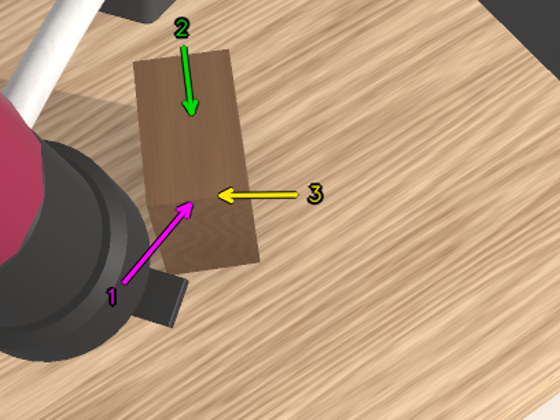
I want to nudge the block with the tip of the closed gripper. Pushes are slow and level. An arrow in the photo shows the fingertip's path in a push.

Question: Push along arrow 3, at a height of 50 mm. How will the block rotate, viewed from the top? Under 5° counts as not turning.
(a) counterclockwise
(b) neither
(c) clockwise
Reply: c
